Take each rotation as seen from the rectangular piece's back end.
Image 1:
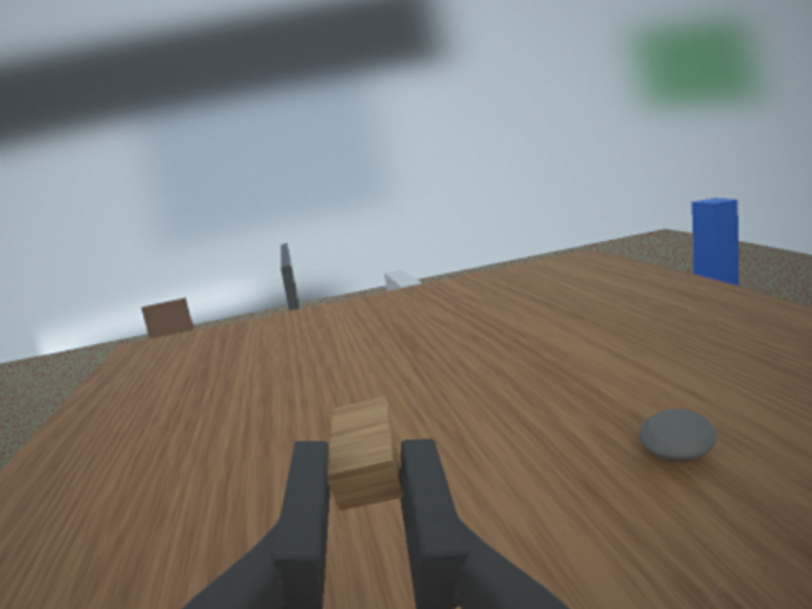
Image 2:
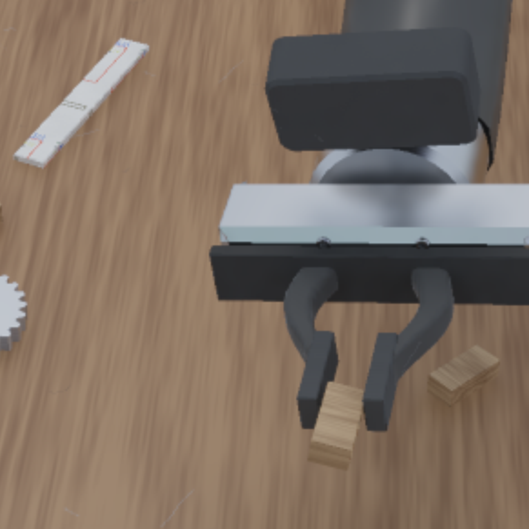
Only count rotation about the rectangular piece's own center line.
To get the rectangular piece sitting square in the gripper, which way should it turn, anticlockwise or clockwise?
clockwise
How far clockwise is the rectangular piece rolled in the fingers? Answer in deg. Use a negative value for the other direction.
-15
